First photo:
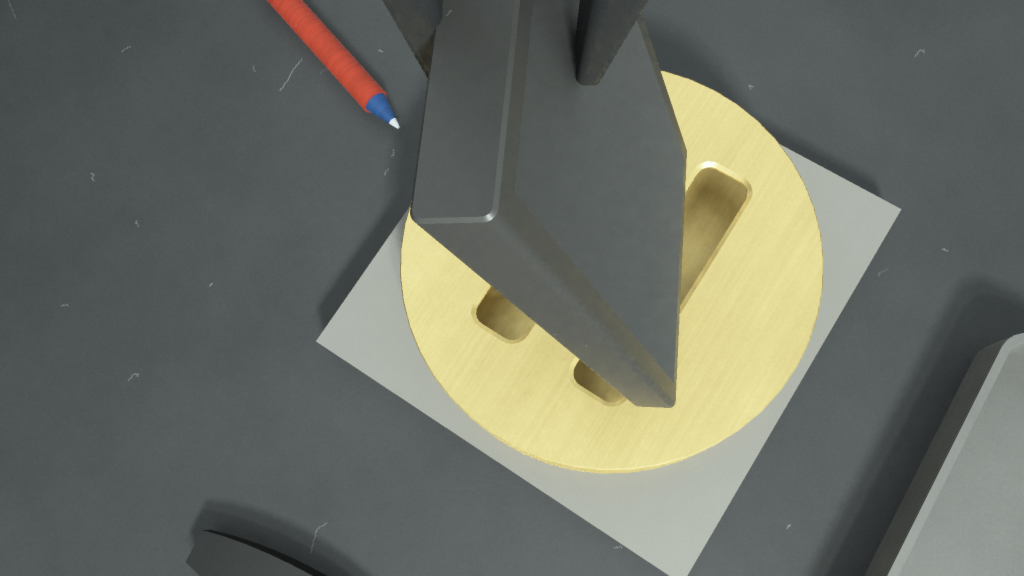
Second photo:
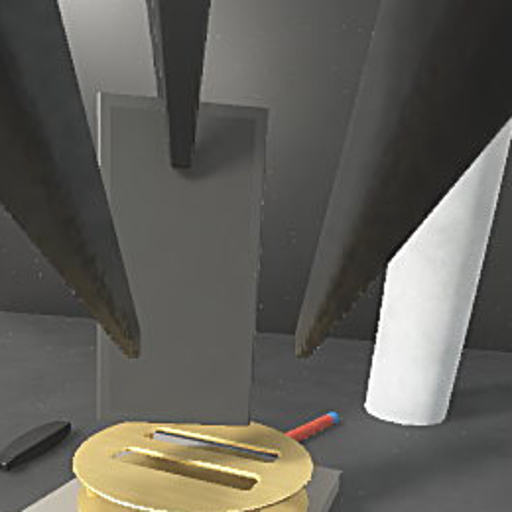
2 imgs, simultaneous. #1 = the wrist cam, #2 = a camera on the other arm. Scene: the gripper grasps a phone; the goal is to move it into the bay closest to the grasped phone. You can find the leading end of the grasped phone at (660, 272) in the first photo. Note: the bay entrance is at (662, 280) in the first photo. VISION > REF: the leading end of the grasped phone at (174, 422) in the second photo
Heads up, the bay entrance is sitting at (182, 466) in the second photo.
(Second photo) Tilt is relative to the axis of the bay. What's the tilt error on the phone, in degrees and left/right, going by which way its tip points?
2° left
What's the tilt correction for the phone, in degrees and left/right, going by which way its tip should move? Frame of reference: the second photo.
2° right
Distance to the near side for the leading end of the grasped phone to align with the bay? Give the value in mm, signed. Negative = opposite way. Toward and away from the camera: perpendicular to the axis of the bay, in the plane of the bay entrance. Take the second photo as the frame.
+2.0
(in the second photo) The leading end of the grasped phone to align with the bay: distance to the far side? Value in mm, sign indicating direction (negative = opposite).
-2.0
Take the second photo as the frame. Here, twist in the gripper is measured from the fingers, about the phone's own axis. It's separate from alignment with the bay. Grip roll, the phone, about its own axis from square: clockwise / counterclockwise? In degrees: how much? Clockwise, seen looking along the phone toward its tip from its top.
Clockwise, 6°
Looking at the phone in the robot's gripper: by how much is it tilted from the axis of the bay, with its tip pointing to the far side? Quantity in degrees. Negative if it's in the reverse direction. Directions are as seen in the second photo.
-14
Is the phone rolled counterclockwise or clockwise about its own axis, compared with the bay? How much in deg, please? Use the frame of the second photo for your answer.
Counterclockwise, 28°
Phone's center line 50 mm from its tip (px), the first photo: (621, 201)
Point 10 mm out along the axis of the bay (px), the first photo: (665, 271)
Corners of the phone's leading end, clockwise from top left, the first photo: (648, 150), (685, 148), (673, 406), (634, 404)
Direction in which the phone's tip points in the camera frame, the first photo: [0.32, 0.28, 0.91]
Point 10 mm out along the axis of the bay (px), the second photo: (182, 447)
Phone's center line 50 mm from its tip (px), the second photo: (178, 312)
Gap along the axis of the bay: 22.1 mm
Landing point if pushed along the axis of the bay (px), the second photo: (174, 464)
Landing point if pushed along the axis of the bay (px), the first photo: (654, 292)
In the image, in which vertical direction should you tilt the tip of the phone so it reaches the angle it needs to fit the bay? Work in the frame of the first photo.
Up
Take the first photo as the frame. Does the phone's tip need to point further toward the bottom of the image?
No
